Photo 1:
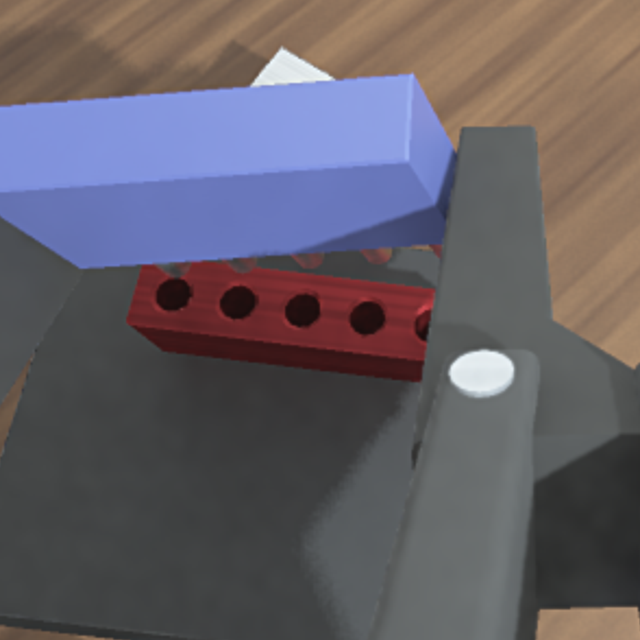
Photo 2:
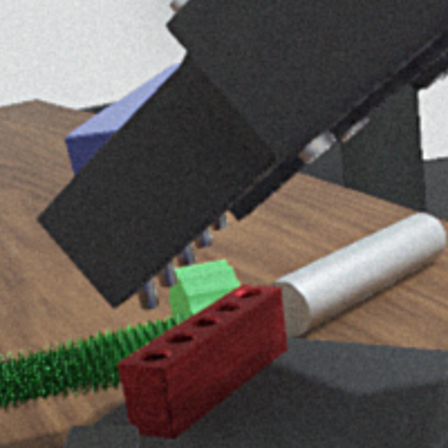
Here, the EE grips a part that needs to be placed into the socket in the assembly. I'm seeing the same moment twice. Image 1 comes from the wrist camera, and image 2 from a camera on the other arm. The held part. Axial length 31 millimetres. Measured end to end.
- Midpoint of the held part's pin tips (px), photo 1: (311, 256)
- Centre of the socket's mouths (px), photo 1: (301, 309)
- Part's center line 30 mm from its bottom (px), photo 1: (195, 138)
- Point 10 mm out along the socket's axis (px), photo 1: (282, 283)
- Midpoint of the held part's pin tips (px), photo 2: (187, 263)
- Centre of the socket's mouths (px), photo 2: (205, 321)
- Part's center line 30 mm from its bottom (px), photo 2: (148, 100)
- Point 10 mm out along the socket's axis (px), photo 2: (197, 266)
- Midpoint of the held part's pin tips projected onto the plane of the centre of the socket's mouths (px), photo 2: (194, 316)
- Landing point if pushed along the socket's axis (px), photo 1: (328, 282)
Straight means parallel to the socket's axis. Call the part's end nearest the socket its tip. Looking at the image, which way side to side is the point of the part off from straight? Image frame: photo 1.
Right
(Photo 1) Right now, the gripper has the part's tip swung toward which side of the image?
Right
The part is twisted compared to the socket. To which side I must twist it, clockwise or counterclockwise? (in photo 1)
Clockwise
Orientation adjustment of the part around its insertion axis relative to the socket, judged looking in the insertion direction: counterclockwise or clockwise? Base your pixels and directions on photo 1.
clockwise
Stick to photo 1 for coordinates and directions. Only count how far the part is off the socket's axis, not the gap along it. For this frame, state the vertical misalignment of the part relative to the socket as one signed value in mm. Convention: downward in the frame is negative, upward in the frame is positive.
+3.4 mm
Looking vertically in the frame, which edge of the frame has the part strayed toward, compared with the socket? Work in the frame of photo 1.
The top edge
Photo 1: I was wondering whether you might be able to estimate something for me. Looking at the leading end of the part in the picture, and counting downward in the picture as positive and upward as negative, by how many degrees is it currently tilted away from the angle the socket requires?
+2°
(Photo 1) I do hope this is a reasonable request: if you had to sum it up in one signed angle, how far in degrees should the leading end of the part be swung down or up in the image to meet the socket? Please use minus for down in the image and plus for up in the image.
+2°
